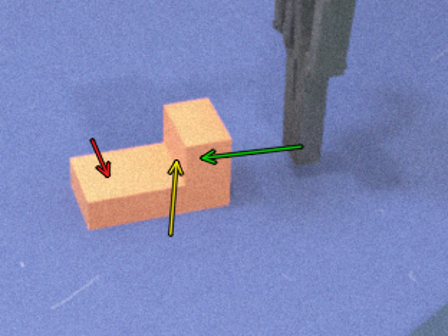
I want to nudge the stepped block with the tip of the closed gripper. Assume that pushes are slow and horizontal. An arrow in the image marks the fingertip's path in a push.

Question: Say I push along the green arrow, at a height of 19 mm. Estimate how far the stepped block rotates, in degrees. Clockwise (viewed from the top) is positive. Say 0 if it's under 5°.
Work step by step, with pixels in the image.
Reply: The push goes from (301, 146) to (202, 158).
In the image, it goes mostly left.
The center of mass is at (163, 169). Projected to the push's height, it's at (163, 162).
The push's line passes through the center of mass.
Pushing left, through the center of mass, slides it with almost no turn.
Answer: 0
